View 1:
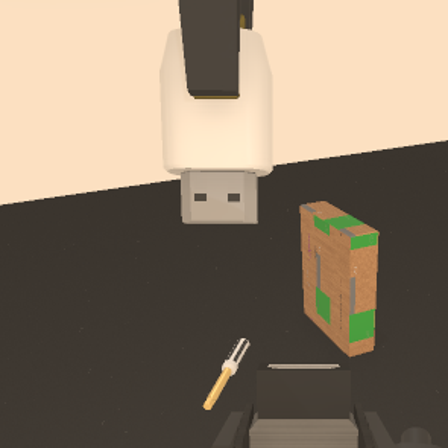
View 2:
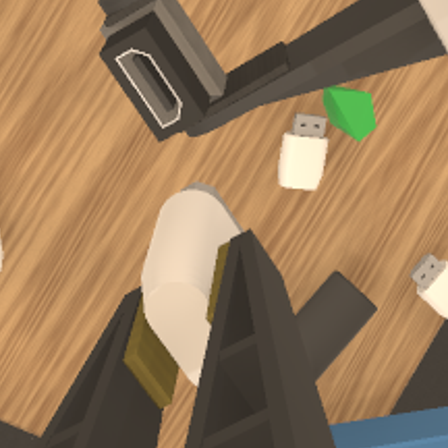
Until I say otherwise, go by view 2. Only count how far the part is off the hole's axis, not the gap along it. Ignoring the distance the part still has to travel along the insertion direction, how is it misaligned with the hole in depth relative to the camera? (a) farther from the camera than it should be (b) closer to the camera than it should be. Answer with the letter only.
a

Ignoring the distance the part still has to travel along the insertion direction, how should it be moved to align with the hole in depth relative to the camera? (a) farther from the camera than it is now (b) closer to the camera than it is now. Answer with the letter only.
b

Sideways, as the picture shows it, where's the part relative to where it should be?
Too far right

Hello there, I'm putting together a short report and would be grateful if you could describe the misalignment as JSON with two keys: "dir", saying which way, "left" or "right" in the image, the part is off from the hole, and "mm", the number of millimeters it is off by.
{"dir": "right", "mm": 16}
